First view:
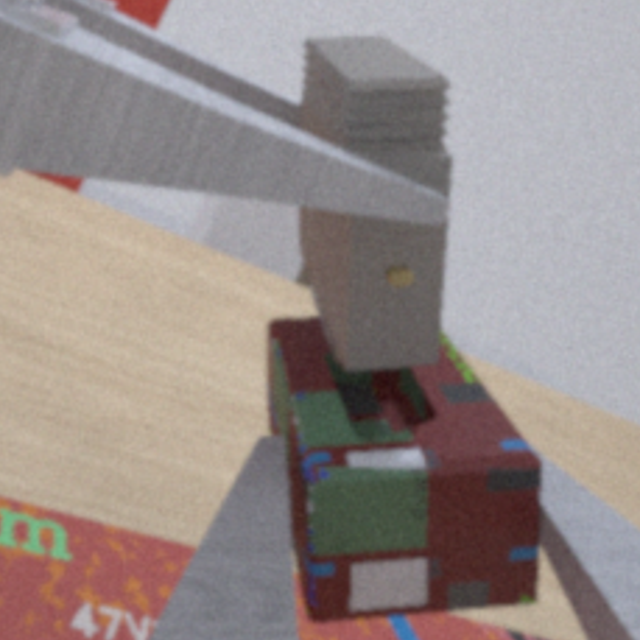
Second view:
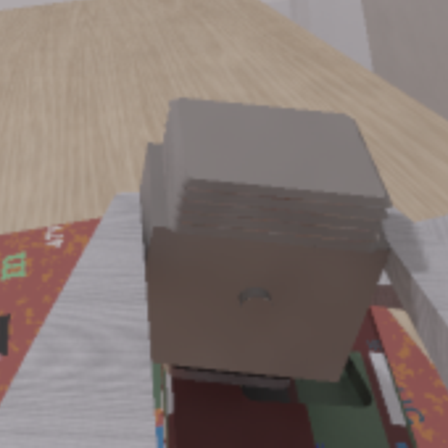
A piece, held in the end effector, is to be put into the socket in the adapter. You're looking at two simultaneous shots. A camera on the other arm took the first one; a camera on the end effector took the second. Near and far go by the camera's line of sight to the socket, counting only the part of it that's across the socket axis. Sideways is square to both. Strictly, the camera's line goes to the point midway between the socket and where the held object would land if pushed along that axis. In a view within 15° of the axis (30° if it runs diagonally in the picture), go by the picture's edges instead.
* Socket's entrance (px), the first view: (380, 390)
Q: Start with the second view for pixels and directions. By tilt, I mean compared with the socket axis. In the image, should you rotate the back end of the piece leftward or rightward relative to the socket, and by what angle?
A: Leftward, 7.2°
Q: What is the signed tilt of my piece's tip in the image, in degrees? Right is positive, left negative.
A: -7.2°
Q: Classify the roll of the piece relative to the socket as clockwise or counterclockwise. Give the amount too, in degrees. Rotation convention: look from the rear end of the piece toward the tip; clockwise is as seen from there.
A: 1.2° counterclockwise
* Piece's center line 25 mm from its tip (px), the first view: (361, 228)
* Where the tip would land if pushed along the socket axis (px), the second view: (219, 351)
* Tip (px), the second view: (220, 340)
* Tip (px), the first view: (357, 323)
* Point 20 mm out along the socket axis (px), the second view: (305, 304)
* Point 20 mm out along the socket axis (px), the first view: (381, 299)
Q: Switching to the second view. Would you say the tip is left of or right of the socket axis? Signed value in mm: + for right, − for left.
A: -18.2
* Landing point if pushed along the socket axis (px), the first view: (357, 340)
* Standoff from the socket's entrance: 4.4 mm
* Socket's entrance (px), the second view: (298, 357)
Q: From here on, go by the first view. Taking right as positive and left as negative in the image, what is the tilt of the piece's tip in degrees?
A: -1.7°
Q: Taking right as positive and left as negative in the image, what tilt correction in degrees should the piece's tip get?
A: 1.7°
